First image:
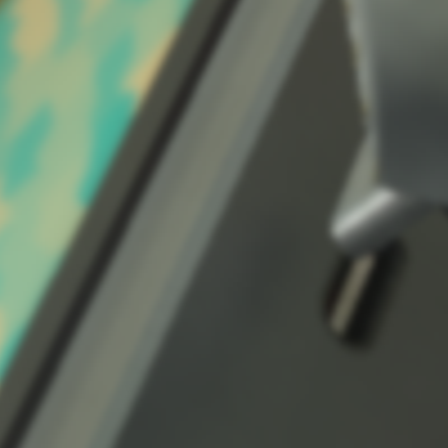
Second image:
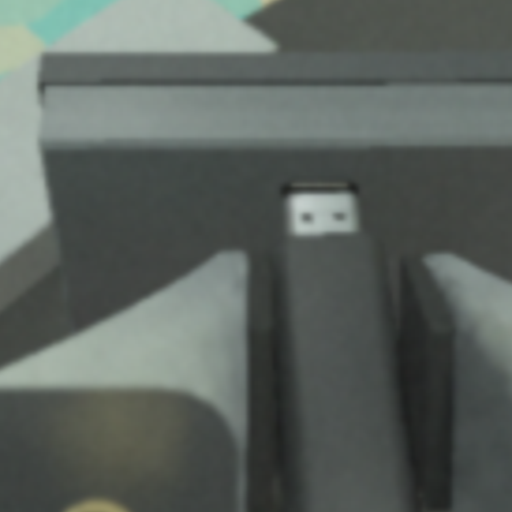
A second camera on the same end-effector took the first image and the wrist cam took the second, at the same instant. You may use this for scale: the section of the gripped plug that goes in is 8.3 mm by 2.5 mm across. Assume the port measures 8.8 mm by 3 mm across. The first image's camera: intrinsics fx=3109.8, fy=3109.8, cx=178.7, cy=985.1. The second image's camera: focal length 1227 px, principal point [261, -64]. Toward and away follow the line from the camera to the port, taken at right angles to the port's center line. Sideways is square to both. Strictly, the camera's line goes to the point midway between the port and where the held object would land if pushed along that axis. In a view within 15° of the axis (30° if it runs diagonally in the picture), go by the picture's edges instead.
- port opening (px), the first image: [364, 279]
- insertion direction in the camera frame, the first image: [-0.62, 0.30, 0.73]
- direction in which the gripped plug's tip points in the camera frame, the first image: [-0.63, 0.32, 0.71]
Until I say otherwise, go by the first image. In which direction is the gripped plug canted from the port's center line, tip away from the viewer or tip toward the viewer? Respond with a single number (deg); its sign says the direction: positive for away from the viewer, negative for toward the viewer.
-2
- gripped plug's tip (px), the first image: [363, 200]
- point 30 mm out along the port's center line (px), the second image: [336, 435]
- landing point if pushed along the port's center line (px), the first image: [312, 237]
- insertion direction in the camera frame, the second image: [-0.02, -0.67, 0.74]
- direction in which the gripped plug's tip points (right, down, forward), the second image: [-0.05, -0.67, 0.74]
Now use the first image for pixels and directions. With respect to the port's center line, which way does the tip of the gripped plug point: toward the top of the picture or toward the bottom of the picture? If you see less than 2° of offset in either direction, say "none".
none
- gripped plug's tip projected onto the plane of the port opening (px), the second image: [318, 172]
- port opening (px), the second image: [319, 190]
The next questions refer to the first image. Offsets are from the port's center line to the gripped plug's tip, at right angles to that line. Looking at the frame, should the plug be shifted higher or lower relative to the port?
Lower
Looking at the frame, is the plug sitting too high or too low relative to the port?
Too high
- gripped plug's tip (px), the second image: [320, 199]
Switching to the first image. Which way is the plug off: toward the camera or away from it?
Toward the camera, 1.5 mm.
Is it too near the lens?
Yes
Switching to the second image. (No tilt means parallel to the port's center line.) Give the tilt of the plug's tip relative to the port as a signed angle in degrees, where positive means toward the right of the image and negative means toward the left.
-2°
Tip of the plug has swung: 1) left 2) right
1
